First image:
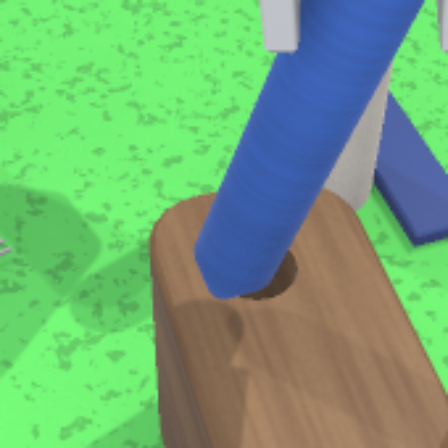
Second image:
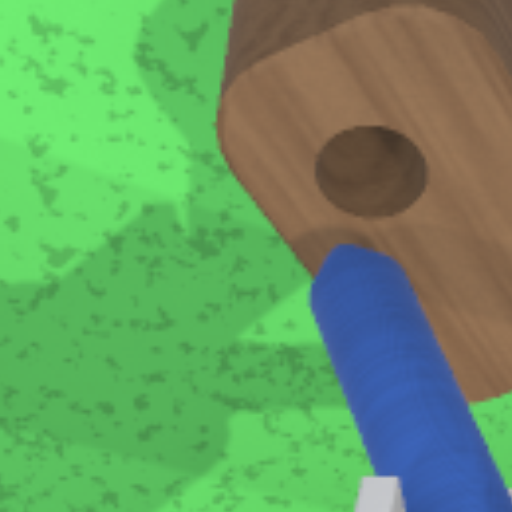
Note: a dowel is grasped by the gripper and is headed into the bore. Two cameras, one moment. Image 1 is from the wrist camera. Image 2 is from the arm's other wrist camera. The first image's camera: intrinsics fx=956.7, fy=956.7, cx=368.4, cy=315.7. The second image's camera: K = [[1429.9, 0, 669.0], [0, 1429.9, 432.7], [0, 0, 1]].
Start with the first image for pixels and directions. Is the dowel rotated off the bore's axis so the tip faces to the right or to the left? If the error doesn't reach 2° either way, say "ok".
Left
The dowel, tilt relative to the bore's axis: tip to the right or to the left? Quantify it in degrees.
15° left
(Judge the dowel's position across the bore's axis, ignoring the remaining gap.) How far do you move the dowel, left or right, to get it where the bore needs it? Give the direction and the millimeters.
4.3 mm right
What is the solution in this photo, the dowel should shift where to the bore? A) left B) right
B
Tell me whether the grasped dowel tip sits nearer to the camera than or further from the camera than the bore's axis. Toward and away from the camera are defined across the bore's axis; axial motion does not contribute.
Nearer
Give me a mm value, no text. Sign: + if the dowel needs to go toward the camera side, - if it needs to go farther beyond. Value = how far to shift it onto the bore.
-7.5
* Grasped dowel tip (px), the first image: (221, 287)
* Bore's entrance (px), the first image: (255, 266)
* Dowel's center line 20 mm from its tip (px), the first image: (270, 186)
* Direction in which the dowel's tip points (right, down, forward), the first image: [-0.40, 0.56, 0.73]
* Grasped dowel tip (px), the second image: (344, 258)
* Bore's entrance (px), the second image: (371, 173)
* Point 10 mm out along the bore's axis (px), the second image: (371, 230)
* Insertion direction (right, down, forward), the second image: [-0.14, -0.70, 0.70]
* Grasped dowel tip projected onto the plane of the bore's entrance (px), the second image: (344, 234)
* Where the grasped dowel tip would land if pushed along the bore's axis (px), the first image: (220, 307)
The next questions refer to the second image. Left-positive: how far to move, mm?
-2.7 mm
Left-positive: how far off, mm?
2.7 mm
